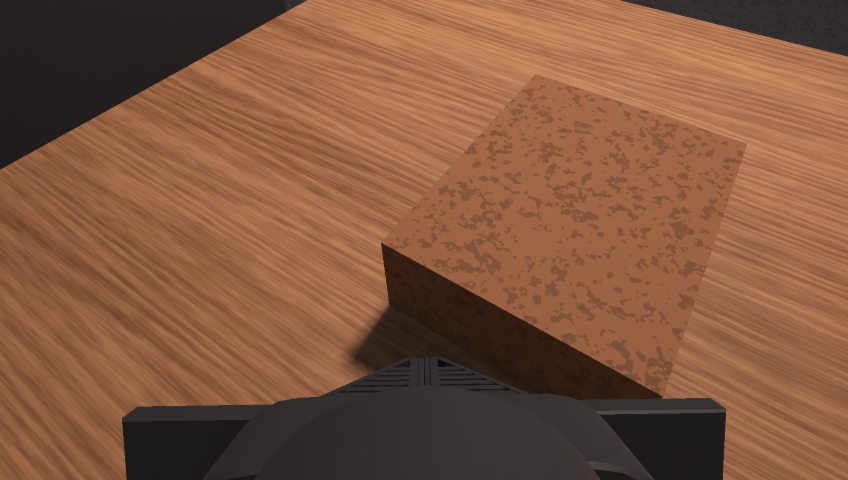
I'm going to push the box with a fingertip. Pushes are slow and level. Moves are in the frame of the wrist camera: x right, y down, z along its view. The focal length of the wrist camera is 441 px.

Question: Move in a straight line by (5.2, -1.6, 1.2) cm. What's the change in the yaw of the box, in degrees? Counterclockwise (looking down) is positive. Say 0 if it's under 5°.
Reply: 13
